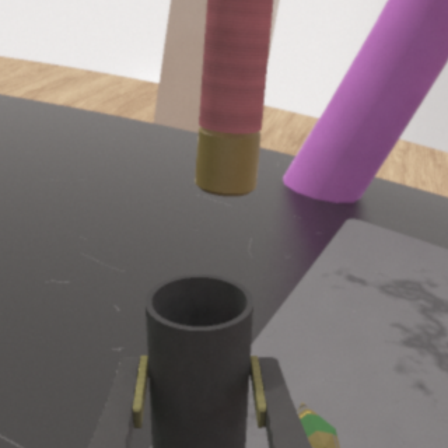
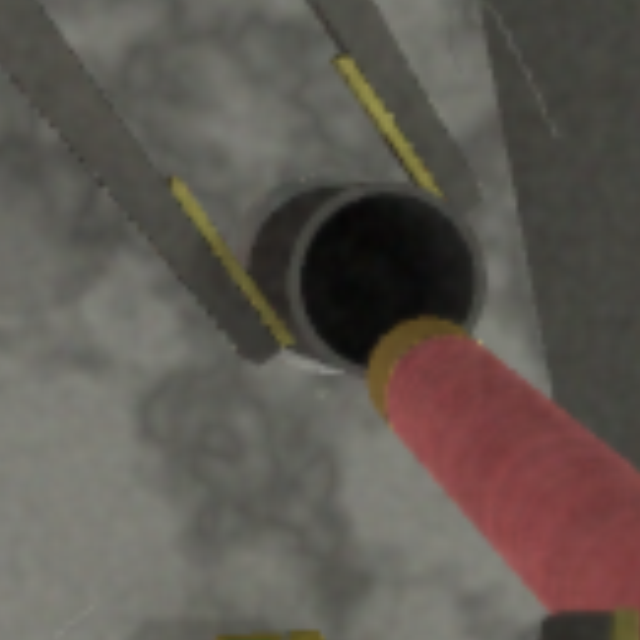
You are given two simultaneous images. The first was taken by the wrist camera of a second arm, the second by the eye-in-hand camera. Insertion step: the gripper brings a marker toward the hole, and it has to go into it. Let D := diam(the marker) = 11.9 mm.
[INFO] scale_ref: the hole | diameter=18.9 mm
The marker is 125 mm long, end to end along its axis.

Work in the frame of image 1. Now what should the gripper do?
Swing the marker's back end 4° to the left and 5° toward the viewer, pivoting on its leading end. Move the marker 4.8 mm to the left and 7.5 mm toward the viewer. Then slide it straight in.
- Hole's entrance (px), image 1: [199, 300]
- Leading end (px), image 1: [225, 188]
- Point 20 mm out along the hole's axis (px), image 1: [199, 208]
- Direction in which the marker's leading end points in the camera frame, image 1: [-0.06, 0.86, 0.50]
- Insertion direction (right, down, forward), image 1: [0.00, 0.82, 0.58]
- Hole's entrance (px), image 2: [388, 281]
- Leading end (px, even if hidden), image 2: [424, 375]
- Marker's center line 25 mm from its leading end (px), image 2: [472, 422]
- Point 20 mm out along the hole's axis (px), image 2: [419, 285]
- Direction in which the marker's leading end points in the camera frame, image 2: [-0.25, -0.23, 0.94]
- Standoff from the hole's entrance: 20.8 mm
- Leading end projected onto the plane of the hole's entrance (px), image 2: [391, 364]
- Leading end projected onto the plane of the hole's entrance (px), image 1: [223, 282]
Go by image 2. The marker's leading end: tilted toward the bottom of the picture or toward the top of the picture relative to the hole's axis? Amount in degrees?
6° up
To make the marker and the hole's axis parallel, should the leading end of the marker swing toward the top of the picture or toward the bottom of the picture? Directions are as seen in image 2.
Down
